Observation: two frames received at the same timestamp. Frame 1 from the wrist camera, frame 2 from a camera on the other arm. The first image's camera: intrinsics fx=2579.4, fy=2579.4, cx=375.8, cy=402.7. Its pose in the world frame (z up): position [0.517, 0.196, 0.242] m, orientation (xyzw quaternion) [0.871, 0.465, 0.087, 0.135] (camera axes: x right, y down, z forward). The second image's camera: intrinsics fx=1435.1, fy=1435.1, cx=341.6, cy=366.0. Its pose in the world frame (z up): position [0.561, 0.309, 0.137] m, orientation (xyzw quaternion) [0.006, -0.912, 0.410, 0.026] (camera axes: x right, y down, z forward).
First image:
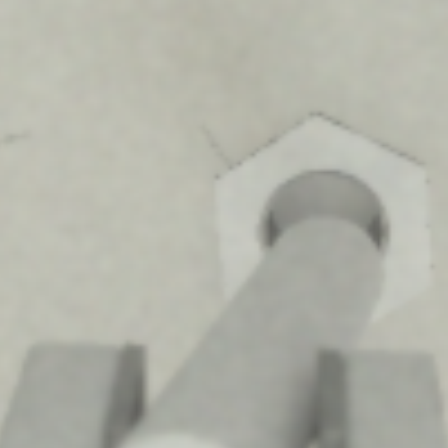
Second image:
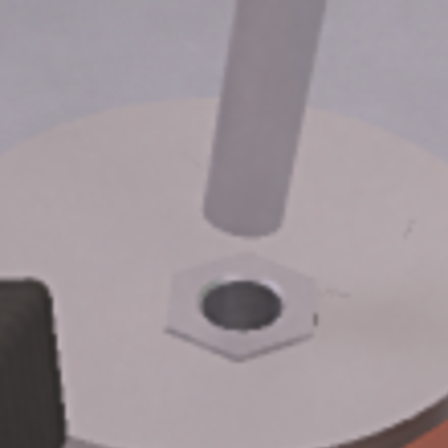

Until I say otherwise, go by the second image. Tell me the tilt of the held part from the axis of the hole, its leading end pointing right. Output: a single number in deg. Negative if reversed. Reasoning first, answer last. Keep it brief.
Leading end at (242, 214)
20 mm back along its center line: (268, 68)
If it were straight, that would be at (244, 69)
The difference has a component of 24.9 px right
At about 8.83 px/mm, that's 24.9 / 8.83 = 2.8 mm
Its back end leans asin(2.8 / 20) = 8° that way, so its leading end points left
So: -8
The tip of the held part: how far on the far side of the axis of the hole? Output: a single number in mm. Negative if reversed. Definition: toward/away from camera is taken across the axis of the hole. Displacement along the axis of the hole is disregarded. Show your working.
The second image: leading end at (242, 214), hole at (242, 301)
The first image: leading end at (325, 275), hole at (324, 233)
Let g be the gap along the axis, d the offset away from the second image's camera, and s the offset to the right in the second image
s ≈ 0.0 mm
In the second image it looks 10.7 mm out along the axis: 0.78 g + 0.63 d = 10.7
In the first image it looks 0.0 mm across the axis (right is positive): -0.82 d - 0.57 s = 0.0
Solving: g = 13.7 mm, d = 0.0 mm
So: 0.0
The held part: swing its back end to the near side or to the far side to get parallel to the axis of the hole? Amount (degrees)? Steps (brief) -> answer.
If it were straight, the held part would be seen about 54° from end-on
It's seen about 57° from end-on
Its back end leans 57 - 54 = 3° to the far side, so its leading end points to the near side
So: Near side, 3°
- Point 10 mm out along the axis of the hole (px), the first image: (324, 263)
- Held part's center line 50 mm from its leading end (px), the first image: (242, 413)
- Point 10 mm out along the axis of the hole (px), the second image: (242, 239)
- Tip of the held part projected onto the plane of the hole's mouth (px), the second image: (242, 301)
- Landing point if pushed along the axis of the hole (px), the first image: (324, 233)
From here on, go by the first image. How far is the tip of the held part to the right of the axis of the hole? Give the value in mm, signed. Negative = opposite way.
0.0
